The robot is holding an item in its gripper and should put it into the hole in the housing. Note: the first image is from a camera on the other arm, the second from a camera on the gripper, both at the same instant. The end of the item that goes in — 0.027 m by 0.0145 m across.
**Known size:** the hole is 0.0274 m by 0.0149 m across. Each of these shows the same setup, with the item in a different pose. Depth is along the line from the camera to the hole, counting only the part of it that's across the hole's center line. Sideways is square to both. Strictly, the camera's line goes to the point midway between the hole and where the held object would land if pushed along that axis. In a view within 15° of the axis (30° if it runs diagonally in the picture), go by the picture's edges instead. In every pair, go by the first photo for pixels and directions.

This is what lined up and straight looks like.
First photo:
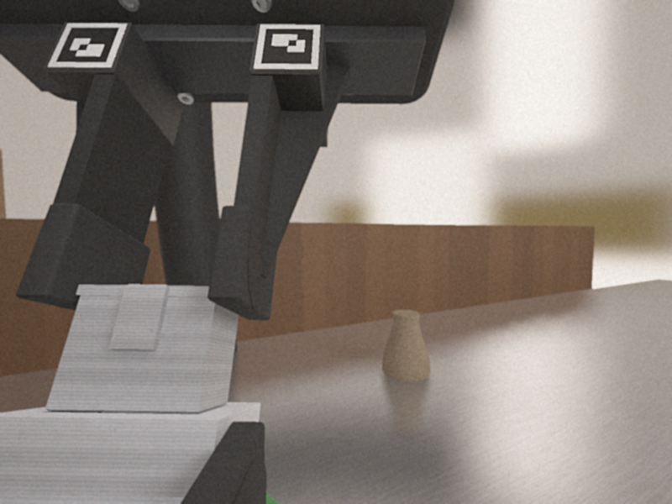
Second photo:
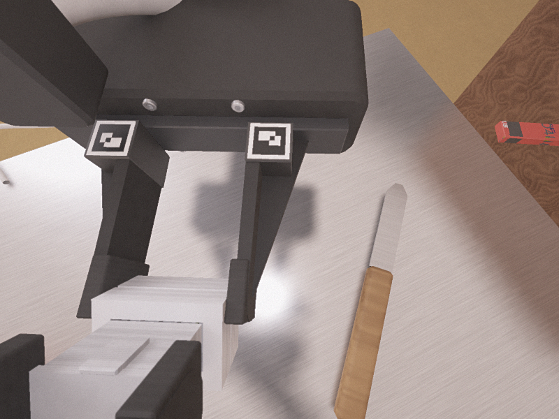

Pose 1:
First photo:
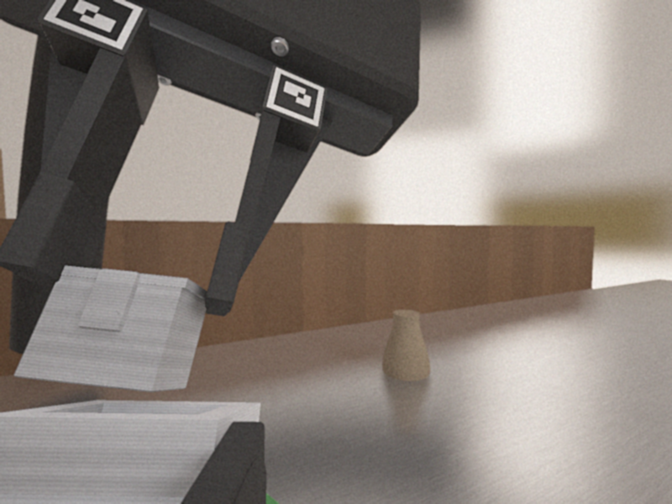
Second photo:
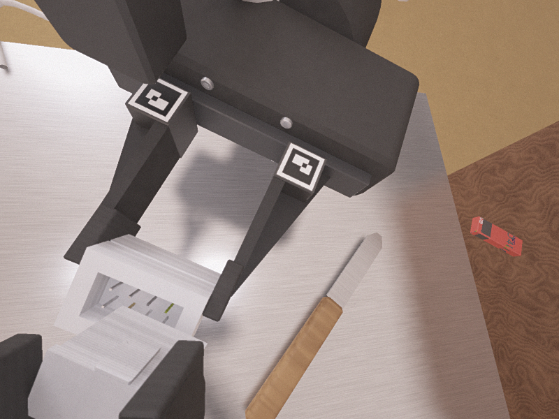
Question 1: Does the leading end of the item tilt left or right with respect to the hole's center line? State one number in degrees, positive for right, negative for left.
-5
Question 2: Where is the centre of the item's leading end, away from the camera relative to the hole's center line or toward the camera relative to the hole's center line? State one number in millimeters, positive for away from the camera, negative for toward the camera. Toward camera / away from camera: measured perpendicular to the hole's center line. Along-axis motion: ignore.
10
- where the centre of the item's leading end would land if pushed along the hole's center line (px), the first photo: [102, 405]
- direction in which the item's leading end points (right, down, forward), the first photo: [-0.10, 0.93, -0.36]

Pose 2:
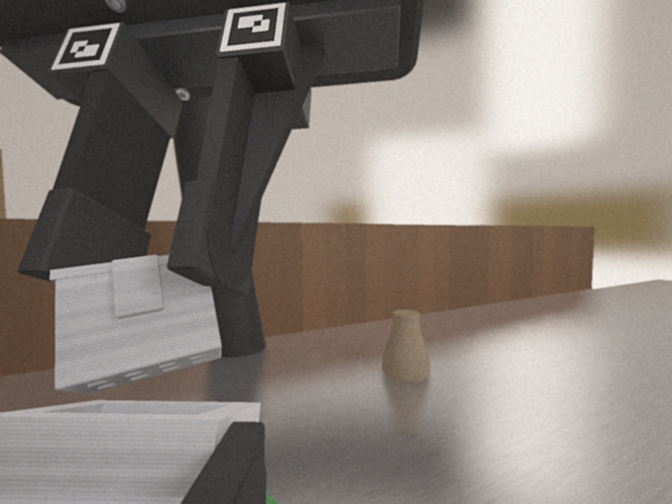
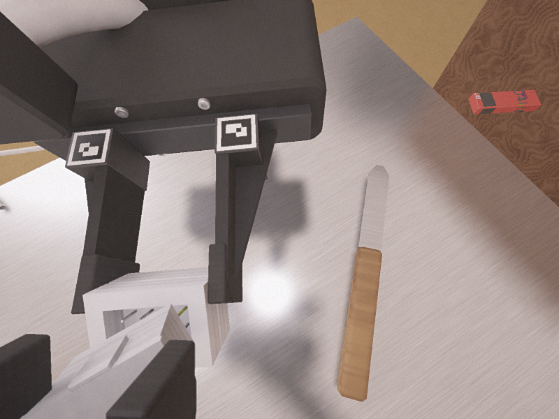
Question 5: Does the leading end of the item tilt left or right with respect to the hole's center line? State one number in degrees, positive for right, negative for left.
16
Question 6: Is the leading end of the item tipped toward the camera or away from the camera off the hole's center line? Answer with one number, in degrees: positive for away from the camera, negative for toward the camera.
-10
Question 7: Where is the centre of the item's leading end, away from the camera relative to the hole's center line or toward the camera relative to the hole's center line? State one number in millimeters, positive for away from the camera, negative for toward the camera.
2
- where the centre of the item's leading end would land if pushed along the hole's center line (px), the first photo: [145, 407]
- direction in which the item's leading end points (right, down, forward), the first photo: [0.31, 0.89, -0.34]

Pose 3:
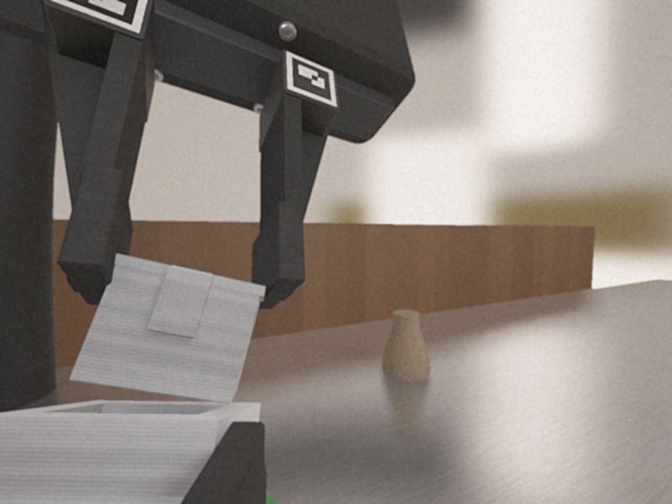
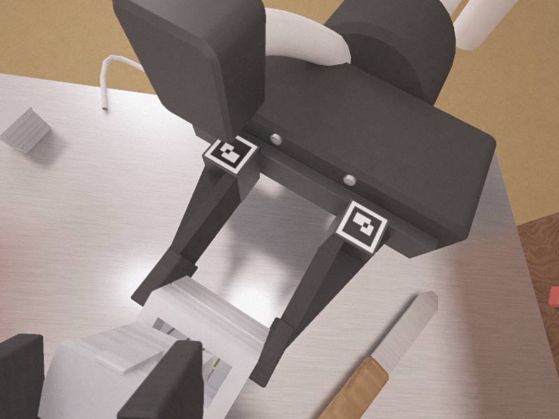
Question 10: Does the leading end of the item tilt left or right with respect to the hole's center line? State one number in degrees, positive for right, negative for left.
-7
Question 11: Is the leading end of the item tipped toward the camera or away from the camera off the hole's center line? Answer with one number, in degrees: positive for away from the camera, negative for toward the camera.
8
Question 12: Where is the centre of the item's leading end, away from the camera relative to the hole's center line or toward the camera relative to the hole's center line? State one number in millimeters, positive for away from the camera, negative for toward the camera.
-2
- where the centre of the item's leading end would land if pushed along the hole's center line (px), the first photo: [160, 408]
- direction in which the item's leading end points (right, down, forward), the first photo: [-0.19, 0.94, -0.27]

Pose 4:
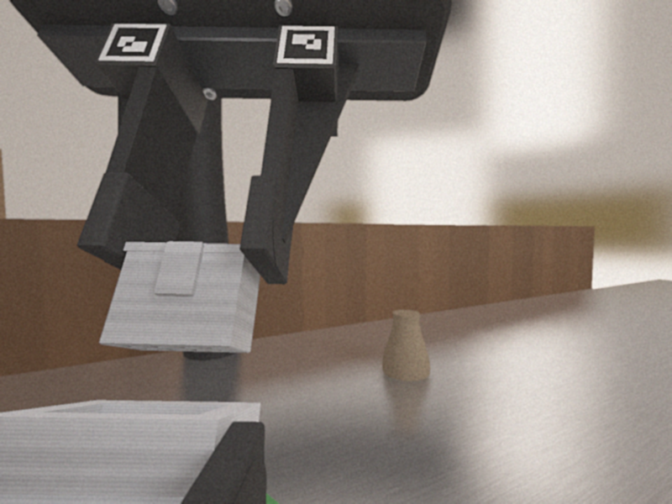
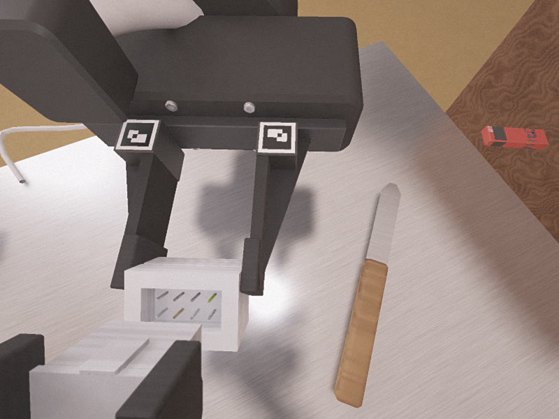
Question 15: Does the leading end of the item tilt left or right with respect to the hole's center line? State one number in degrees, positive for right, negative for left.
-1
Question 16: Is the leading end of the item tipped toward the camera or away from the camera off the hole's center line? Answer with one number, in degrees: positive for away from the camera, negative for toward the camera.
-1
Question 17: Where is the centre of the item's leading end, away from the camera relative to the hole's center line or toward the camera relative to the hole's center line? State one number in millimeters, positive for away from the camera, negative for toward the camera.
4
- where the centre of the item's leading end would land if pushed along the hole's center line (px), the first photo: [171, 405]
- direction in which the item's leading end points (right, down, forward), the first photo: [-0.02, 0.93, -0.37]

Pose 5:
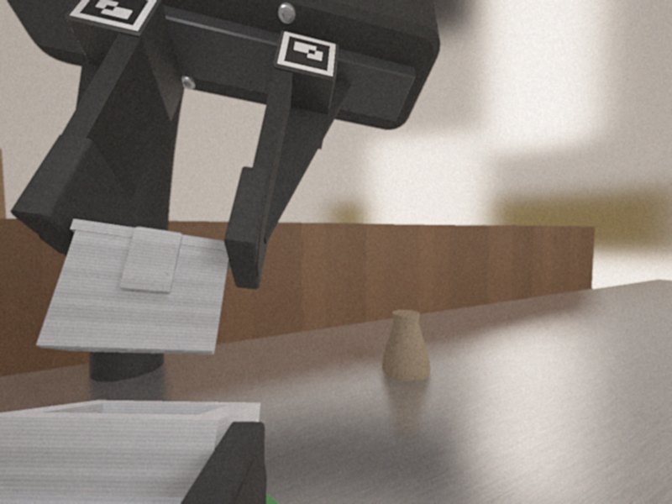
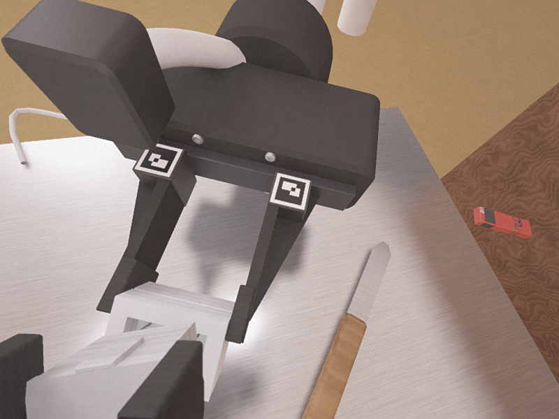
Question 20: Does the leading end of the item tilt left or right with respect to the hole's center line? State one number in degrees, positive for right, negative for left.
0
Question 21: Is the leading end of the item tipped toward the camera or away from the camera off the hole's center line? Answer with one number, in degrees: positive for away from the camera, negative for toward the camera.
0
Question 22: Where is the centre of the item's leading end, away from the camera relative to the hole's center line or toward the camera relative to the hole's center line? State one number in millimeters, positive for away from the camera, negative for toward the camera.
-3
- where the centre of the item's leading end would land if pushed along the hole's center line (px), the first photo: [127, 410]
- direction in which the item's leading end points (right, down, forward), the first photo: [-0.01, 0.94, -0.35]
